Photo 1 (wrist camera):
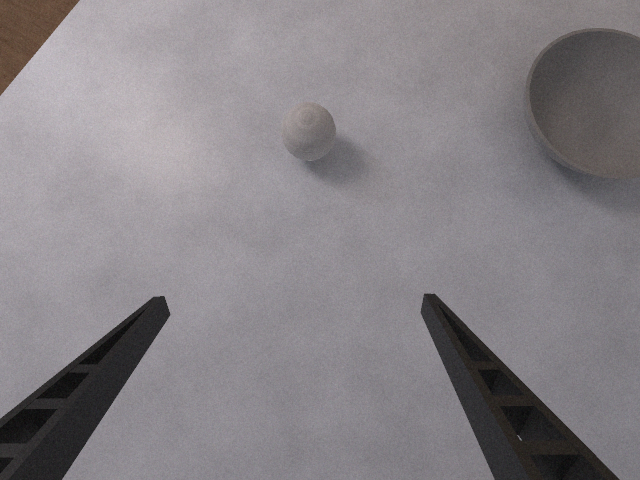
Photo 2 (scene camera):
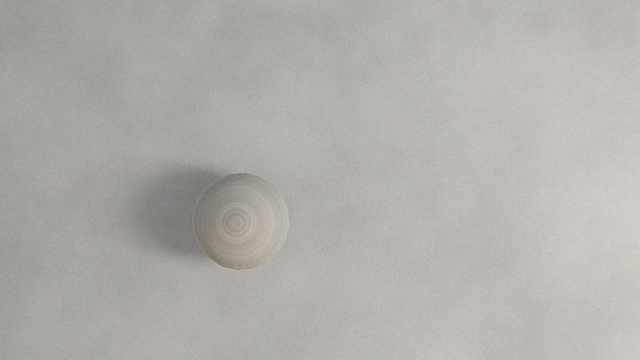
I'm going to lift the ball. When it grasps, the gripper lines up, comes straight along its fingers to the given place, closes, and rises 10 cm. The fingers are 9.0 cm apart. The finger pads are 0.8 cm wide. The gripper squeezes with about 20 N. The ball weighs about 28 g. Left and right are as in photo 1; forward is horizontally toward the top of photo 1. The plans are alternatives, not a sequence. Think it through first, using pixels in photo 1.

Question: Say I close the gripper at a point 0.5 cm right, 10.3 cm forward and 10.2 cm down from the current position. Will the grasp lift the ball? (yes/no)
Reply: Open fingertips: (257, 156) and (374, 155)
Their height above the table: 3.2 cm
Way in: clear.
Between the pads: nothing. They close 0.3 cm short of it.
Answer: no

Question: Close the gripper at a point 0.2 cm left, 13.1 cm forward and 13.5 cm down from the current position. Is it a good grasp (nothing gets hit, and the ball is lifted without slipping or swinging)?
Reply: Open fingertips: (259, 144) and (359, 142)
Their height above the table: -0.1 cm
Way in: a finger hits the table at (258, 149).
Answer: No.

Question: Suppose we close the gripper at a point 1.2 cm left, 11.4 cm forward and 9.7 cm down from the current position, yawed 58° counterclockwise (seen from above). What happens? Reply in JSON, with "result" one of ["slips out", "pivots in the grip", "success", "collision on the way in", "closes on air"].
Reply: Open fingertips: (260, 188) and (324, 93)
Their height above the table: 3.7 cm
Way in: clear.
The fingers overlap it by 1.0 cm from their tips.
They meet a corner or a slope.
That's too steep for friction to hold.
Answer: {"result": "slips out"}

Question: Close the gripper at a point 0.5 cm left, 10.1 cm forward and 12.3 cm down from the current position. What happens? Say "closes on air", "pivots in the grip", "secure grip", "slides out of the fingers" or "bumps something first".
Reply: Open fingertips: (251, 170) and (358, 169)
Their height above the table: 1.1 cm
Way in: clear.
Between the pads: nothing. They close 0.4 cm to the side of it.
Answer: closes on air

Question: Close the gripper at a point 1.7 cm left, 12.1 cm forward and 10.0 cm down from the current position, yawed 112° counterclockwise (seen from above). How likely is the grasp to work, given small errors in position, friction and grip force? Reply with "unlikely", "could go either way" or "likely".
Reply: Open fingertips: (266, 84) and (308, 185)
Their height above the table: 3.4 cm
Way in: clear.
The fingers overlap it by 1.5 cm from their tips.
They meet a corner or a slope.
That's too steep for friction to hold.
Answer: unlikely

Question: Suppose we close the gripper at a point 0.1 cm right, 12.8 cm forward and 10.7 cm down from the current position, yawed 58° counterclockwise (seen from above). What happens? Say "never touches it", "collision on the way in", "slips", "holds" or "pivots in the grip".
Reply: Open fingertips: (280, 175) and (339, 86)
Their height above the table: 2.7 cm
Way in: clear.
The fingers overlap it by 1.7 cm from their tips.
Width at the pads: 4.2 cm
Once gripped, the pads press on it about 15° from head-on.
Weight: about 28 g
Center of mass: (308, 132)
The pads can hold that.
Answer: holds
